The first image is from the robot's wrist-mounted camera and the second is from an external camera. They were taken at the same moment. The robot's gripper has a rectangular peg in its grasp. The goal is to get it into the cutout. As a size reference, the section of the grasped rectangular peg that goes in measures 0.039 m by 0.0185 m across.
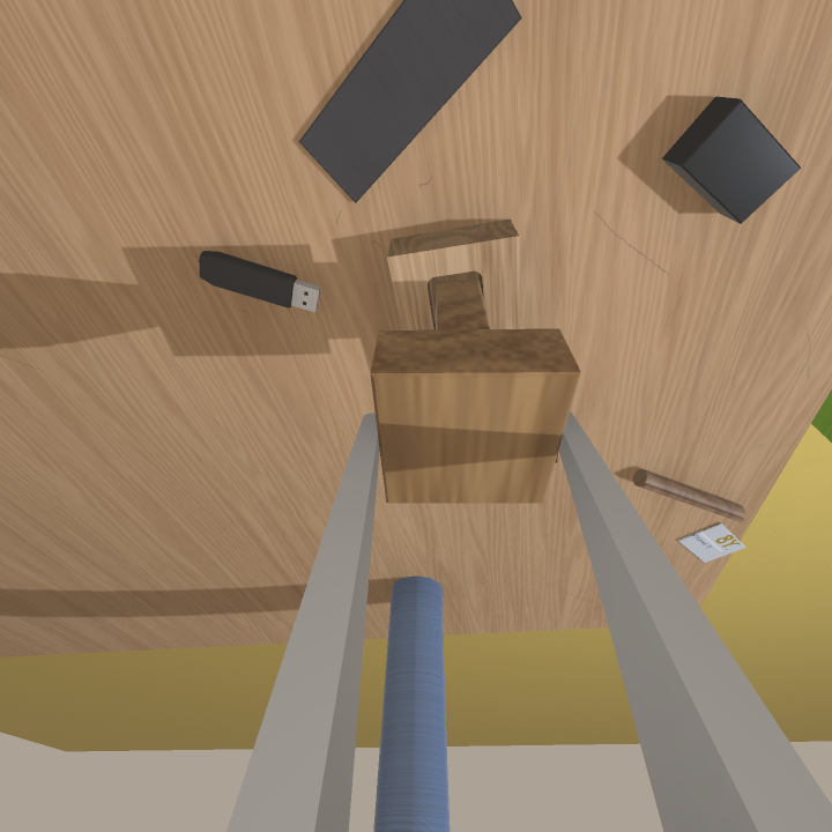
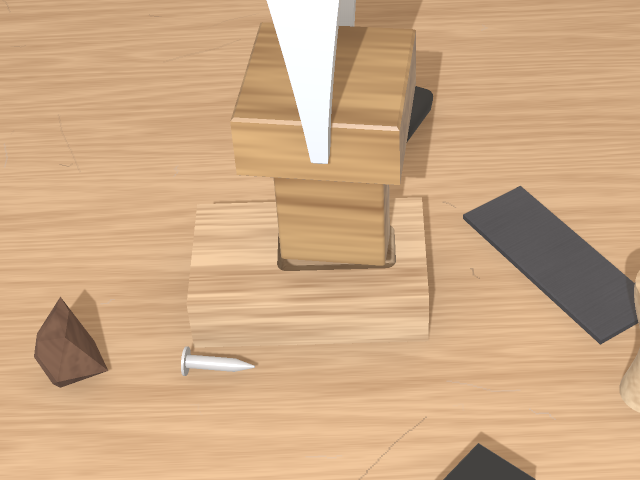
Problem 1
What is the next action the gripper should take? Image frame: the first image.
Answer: Turn the rectangular peg 8° counterclockwise, as seen from its rear end. Then guide it straight in.
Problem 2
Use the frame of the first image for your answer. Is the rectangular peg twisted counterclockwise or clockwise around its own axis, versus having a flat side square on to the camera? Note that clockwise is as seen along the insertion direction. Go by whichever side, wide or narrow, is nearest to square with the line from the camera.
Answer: Clockwise
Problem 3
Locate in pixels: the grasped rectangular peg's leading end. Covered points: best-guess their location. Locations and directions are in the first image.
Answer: (456, 322)
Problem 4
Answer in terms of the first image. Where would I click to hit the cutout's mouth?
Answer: (458, 321)
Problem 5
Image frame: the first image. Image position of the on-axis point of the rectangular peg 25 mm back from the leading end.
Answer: (459, 351)
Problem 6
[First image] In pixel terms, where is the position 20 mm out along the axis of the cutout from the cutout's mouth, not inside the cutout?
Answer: (461, 344)
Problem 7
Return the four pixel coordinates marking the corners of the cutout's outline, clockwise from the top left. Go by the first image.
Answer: (425, 278), (481, 269), (487, 359), (439, 365)
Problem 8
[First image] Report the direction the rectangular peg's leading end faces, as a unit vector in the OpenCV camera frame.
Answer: [0.02, -0.65, 0.76]
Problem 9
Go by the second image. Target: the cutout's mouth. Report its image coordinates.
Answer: (336, 247)
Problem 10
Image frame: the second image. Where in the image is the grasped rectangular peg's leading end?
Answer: (335, 244)
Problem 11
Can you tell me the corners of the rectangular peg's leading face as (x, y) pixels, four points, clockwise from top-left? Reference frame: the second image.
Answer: (288, 224), (390, 231), (384, 265), (280, 258)
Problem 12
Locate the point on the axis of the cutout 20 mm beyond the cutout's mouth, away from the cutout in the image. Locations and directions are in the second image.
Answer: (334, 208)
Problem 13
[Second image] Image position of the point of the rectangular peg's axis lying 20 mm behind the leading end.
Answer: (333, 205)
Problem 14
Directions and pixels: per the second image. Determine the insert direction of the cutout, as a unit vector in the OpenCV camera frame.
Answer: [0.05, 0.72, 0.70]
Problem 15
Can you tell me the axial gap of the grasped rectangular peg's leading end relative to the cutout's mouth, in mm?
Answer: 0 mm
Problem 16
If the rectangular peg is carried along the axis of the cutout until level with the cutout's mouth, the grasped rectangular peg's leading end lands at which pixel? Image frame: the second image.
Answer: (335, 245)
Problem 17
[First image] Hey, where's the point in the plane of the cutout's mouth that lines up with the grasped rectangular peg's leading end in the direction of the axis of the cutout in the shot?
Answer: (456, 322)
